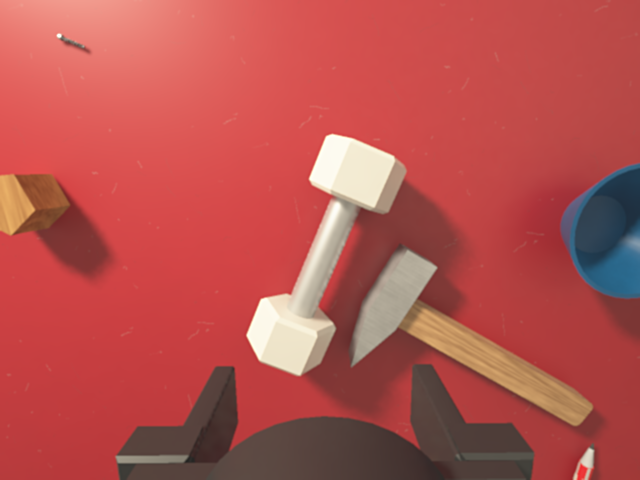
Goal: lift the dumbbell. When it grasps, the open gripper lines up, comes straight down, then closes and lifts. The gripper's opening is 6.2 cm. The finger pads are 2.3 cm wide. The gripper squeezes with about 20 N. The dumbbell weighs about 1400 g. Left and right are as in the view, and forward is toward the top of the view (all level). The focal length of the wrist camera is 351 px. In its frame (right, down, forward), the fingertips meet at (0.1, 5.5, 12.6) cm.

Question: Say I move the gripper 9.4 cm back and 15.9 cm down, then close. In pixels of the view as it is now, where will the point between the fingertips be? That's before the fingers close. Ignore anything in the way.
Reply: (321, 376)

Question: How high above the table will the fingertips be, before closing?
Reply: 3.1 cm

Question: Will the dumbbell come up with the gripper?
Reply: No

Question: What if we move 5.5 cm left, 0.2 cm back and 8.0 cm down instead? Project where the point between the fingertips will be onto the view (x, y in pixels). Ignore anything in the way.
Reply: (229, 311)

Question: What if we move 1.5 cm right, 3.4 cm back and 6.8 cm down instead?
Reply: (348, 372)

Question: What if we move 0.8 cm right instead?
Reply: (344, 392)

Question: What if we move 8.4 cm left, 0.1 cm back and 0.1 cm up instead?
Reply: (89, 394)

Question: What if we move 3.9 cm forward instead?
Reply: (324, 287)

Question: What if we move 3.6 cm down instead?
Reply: (323, 344)
